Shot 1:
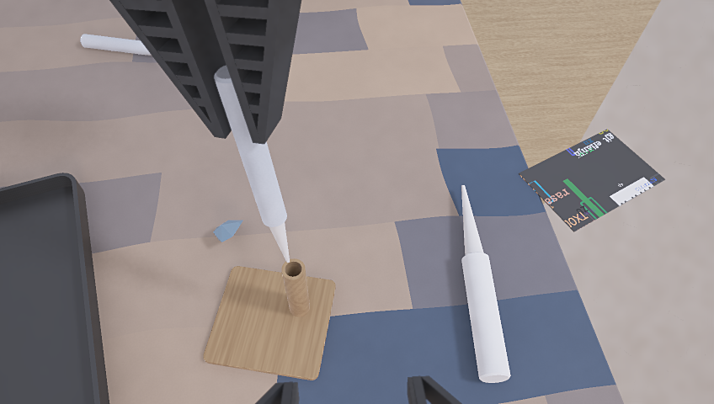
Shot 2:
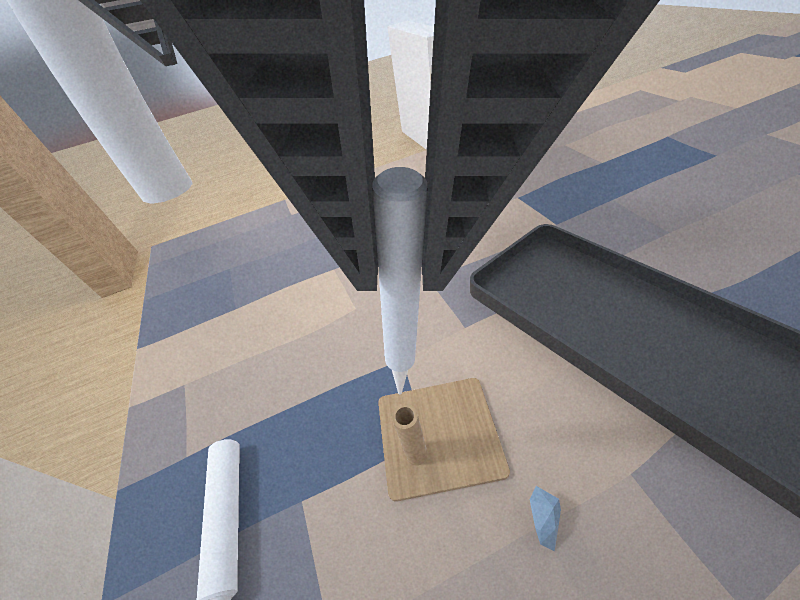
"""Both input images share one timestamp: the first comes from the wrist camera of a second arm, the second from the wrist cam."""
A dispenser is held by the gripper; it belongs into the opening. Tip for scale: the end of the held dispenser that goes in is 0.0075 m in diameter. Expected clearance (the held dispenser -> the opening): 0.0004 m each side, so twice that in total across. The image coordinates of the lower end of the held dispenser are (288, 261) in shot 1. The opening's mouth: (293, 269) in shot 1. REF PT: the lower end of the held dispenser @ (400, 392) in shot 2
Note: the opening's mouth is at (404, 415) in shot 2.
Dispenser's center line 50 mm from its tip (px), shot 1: (264, 185)
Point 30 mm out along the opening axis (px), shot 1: (288, 237)
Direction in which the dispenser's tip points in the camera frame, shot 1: [0.09, 0.68, 0.73]
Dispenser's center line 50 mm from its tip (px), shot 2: (400, 328)
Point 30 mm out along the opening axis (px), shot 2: (393, 381)
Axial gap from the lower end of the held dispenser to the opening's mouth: 14.2 mm
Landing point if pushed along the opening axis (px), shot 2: (404, 408)
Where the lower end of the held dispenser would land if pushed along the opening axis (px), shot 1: (290, 275)
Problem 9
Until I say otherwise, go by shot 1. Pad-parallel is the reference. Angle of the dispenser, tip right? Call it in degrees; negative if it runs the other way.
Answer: 0
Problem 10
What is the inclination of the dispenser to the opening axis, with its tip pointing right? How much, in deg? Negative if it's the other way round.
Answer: 4
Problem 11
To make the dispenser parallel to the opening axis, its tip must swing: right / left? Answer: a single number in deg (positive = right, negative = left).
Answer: -4
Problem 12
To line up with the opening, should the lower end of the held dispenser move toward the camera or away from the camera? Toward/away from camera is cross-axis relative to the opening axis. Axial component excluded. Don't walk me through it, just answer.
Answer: Away
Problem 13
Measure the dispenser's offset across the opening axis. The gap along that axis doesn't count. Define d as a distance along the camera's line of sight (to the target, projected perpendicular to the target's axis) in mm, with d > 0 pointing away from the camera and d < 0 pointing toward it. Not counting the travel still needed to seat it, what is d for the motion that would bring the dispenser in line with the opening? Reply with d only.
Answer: 3.1
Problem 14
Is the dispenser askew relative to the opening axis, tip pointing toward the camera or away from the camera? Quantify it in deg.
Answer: Toward, 9°
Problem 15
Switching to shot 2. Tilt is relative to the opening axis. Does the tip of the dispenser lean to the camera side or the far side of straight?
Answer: It leans to the far side, by 8°.
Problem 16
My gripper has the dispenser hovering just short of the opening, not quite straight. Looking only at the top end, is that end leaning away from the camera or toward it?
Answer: Toward the camera.
